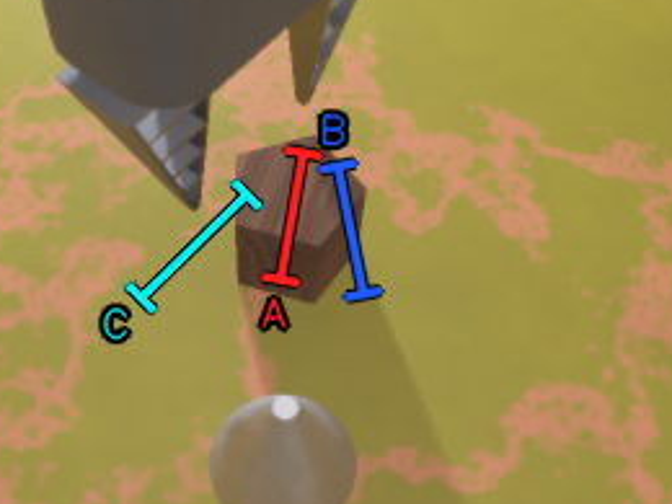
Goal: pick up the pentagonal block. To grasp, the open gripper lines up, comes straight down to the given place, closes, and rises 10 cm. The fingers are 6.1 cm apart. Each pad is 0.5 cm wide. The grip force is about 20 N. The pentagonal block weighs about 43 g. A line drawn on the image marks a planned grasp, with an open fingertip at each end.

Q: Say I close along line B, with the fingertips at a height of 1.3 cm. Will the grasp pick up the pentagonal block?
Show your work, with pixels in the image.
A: Open fingertips: [338, 166] and [363, 294]
Way in: clear.
The fingers overlap it by 2.9 cm from their tips.
They only catch its edge, so the first finger pushes it aside.
Answer: No
